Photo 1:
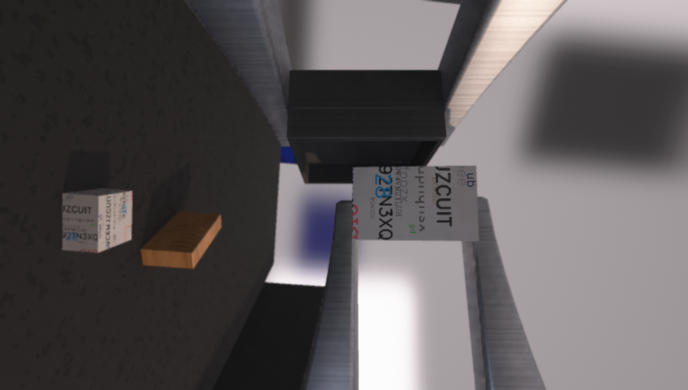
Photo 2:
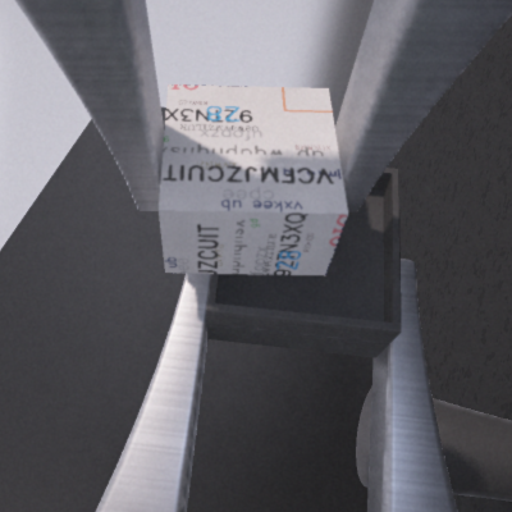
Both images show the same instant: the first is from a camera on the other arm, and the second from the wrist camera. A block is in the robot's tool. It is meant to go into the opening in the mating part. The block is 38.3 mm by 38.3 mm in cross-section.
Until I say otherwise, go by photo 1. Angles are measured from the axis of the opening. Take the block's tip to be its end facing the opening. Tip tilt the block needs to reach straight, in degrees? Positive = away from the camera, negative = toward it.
+8°
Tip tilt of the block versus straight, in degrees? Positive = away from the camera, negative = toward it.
-8°
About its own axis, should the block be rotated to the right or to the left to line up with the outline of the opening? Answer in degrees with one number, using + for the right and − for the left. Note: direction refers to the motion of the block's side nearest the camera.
6
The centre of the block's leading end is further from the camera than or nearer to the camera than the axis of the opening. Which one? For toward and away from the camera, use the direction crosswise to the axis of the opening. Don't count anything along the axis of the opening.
Further
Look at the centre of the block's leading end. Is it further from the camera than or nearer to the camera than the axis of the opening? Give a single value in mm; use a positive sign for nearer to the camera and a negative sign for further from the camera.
-5.1
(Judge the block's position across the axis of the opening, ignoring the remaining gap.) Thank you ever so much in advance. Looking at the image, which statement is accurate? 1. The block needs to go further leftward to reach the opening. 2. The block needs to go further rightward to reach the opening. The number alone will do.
1
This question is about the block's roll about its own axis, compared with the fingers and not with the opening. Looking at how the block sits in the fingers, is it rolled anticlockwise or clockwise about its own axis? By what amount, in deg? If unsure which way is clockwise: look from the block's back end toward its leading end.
0 degrees
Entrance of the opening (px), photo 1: (362, 165)
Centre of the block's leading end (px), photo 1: (408, 176)
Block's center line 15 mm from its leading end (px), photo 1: (409, 217)
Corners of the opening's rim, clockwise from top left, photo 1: (294, 140), (438, 140), (410, 183), (308, 183)
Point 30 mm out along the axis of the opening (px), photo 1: (363, 248)
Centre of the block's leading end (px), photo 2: (244, 211)
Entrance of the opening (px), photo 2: (308, 234)
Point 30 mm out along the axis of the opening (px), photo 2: (330, 164)
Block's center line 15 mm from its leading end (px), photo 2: (248, 170)
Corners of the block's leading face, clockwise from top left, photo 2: (172, 155), (311, 159), (325, 275), (165, 273)
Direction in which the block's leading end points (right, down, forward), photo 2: [-0.03, 0.51, 0.86]
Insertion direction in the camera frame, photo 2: [-0.01, 0.39, 0.92]
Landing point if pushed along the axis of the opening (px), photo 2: (243, 218)
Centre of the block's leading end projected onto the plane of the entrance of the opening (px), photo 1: (408, 168)
